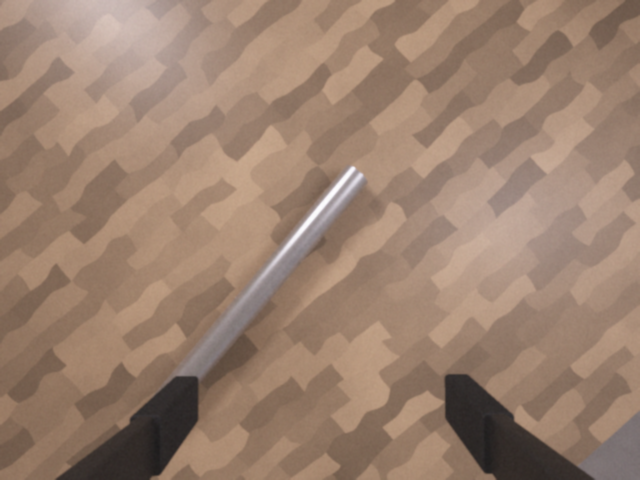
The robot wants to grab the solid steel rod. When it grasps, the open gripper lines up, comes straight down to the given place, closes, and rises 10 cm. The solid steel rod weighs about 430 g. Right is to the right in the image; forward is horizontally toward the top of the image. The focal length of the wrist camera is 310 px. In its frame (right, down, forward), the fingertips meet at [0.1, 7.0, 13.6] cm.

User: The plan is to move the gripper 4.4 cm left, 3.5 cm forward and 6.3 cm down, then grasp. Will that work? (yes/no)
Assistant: no
